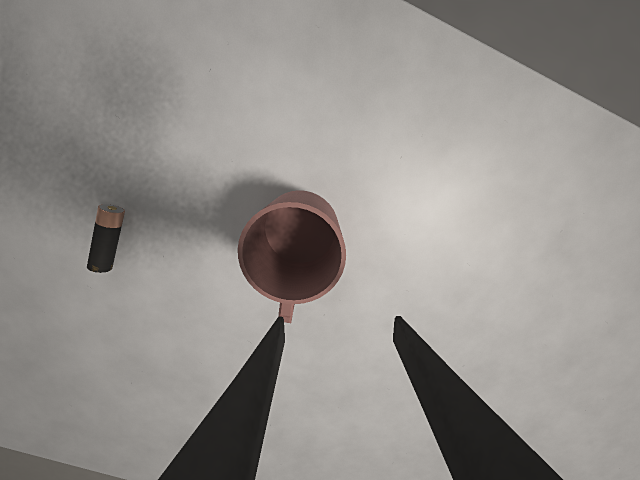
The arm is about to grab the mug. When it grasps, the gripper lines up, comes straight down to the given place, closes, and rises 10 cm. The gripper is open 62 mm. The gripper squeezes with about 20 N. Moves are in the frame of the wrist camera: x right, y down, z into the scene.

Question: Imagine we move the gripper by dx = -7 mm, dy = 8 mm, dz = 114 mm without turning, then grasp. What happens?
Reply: A finger hits the mug on the way in.

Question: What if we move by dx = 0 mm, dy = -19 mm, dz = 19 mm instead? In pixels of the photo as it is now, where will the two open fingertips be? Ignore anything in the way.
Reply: (288, 288) and (384, 288)

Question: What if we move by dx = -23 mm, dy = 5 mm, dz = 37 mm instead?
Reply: (259, 317) and (345, 316)

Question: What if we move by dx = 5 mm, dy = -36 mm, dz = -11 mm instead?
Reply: (290, 267) and (409, 266)

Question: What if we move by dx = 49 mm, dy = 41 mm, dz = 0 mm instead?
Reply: (371, 401) and (480, 401)

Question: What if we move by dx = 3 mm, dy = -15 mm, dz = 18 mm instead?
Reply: (292, 295) and (389, 294)

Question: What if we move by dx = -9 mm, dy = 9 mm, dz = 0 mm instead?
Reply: (269, 344) and (378, 343)

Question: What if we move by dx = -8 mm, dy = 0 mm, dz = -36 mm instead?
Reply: (252, 360) and (399, 359)

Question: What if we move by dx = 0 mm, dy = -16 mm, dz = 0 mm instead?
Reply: (284, 301) and (393, 300)
